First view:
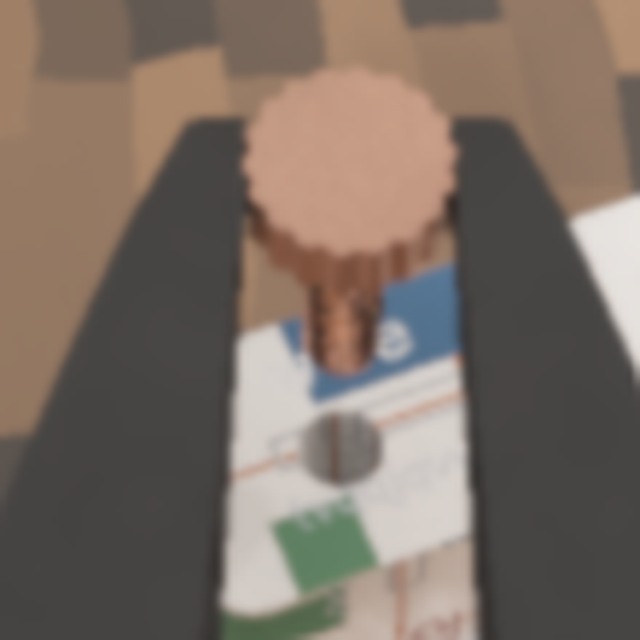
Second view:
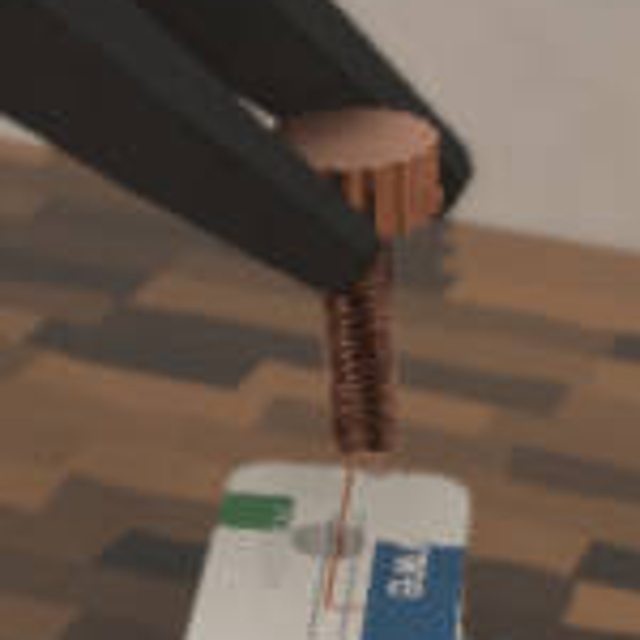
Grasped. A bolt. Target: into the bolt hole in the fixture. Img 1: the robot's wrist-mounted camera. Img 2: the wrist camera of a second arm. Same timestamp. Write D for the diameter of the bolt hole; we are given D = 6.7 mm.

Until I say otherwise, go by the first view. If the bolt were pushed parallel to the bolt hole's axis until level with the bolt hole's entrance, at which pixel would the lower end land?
(341, 411)
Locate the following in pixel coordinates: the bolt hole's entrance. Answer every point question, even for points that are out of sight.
(341, 447)
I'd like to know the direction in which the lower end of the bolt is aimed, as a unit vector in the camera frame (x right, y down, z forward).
[-0.02, 0.60, 0.80]
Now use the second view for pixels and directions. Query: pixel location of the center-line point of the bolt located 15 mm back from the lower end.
(356, 281)
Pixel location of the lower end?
(365, 445)
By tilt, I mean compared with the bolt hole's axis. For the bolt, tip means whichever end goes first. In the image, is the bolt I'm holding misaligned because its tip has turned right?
Yes
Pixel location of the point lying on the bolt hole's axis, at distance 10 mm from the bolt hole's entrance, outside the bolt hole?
(332, 439)
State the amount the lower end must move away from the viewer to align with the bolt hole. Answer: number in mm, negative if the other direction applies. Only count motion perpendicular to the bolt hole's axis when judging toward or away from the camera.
1.4
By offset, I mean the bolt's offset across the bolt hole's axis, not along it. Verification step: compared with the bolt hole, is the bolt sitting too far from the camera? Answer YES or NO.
NO
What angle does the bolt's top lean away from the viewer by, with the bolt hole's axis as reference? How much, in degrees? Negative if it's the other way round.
0.9
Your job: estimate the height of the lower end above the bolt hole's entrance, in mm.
10.3 mm
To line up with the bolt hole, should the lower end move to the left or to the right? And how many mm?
left, 2.8 mm
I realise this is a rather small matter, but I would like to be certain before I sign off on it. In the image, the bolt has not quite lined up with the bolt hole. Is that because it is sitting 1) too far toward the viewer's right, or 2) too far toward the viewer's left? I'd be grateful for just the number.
1
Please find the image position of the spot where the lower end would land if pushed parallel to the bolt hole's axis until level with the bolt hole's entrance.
(360, 549)
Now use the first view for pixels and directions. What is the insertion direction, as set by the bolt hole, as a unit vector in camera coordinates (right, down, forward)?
[0.00, 0.67, 0.75]
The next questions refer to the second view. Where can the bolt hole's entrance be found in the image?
(329, 540)
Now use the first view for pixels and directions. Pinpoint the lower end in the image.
(341, 341)
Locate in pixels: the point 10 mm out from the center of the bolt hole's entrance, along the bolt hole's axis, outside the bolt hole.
(340, 381)
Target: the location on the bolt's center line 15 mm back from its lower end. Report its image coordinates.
(346, 245)
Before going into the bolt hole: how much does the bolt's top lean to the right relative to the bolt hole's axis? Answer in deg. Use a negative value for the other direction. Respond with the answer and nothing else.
1.3
